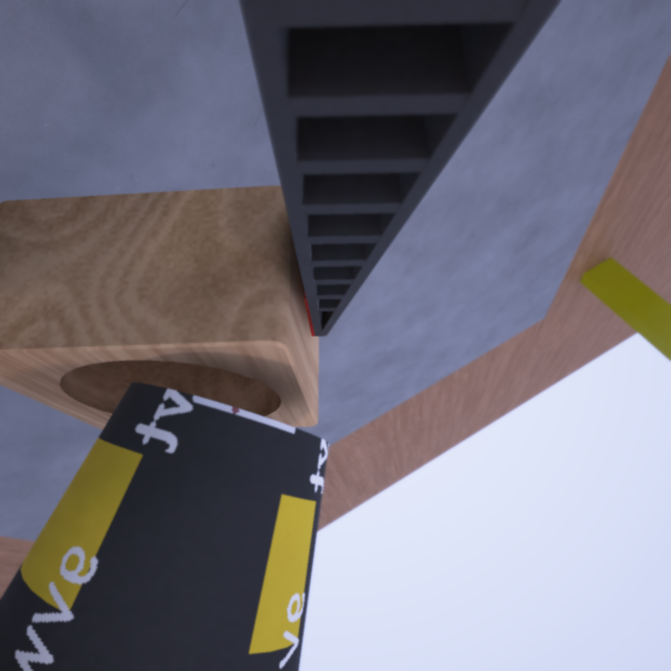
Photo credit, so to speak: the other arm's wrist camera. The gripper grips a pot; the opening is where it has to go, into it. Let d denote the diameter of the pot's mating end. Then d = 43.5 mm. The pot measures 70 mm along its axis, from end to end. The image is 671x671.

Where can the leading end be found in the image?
(232, 415)
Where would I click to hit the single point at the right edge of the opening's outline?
(279, 406)
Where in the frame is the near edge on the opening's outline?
(175, 362)
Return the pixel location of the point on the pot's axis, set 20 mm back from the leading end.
(200, 510)
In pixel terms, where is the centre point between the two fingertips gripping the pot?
(146, 668)
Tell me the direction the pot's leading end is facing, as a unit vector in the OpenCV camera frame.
[0.27, -0.92, 0.29]
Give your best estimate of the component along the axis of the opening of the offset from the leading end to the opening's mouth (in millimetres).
7.0
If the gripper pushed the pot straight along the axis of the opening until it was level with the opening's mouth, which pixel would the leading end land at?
(235, 385)
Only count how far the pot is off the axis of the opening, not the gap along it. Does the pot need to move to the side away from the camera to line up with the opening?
Yes
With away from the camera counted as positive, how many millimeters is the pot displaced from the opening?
-14.3 mm
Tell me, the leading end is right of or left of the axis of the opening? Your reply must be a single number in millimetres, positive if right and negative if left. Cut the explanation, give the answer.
12.7
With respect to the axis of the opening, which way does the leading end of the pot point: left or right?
right
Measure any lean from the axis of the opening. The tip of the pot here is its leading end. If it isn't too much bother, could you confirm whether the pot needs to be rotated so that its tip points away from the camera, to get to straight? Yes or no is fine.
Yes
